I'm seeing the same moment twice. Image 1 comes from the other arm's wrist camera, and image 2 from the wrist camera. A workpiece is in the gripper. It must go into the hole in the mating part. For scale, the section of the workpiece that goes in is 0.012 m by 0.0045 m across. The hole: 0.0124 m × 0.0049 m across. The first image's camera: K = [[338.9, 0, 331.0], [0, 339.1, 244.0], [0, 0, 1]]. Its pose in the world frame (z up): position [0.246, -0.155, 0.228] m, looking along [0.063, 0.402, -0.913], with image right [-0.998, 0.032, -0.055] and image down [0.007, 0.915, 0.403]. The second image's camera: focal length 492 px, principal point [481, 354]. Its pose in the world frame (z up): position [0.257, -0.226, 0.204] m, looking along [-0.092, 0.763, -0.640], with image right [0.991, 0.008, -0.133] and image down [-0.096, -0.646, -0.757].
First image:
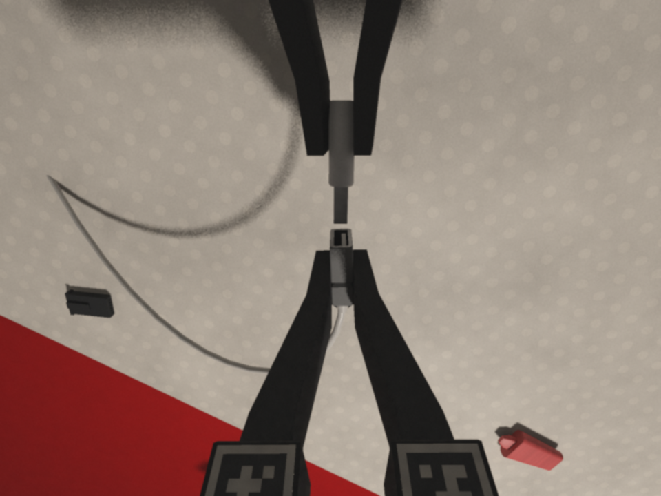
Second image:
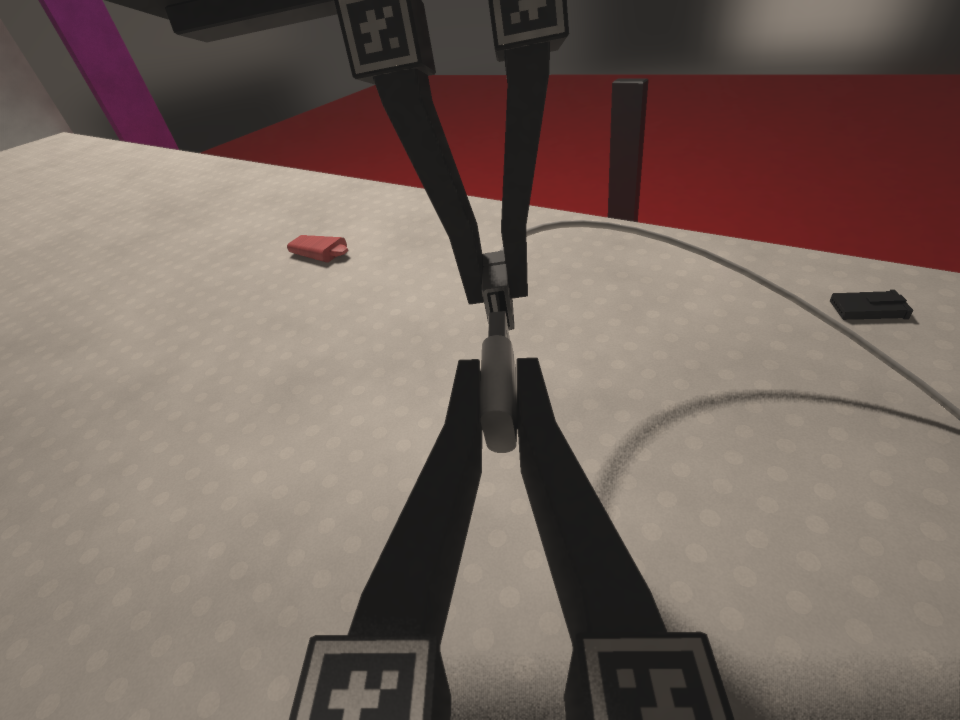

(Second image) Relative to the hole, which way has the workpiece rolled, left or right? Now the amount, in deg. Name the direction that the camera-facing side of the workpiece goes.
Right, 1°
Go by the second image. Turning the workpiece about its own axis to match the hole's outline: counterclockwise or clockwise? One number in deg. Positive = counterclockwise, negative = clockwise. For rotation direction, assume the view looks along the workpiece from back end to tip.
+1
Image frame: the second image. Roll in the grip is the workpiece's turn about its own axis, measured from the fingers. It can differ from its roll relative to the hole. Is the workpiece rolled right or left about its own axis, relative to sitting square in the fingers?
Left
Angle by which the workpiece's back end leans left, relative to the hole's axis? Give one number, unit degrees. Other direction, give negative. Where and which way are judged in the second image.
+1
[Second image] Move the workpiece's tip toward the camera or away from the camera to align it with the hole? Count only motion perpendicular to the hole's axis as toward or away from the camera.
Toward
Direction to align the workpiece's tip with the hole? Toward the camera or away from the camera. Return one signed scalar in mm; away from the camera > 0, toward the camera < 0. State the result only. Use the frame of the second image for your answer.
-2
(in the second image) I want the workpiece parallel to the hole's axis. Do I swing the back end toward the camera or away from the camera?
Toward
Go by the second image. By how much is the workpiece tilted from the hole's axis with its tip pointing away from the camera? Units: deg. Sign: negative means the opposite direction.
-6
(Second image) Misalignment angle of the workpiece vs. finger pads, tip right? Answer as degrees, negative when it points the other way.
+2
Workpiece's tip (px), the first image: [340, 218]
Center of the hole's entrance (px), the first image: [341, 237]
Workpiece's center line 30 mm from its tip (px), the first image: [342, 122]
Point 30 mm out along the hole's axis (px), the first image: [338, 145]
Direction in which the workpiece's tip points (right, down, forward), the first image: [-0.01, 0.94, 0.35]
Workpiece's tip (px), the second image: [499, 328]
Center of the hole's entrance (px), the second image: [498, 310]
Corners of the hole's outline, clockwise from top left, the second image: [486, 292], [503, 290], [510, 327], [493, 329]
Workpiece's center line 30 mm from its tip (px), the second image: [499, 412]
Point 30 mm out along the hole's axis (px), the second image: [500, 379]
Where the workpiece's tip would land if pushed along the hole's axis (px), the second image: [499, 316]
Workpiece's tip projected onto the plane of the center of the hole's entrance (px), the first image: [341, 234]
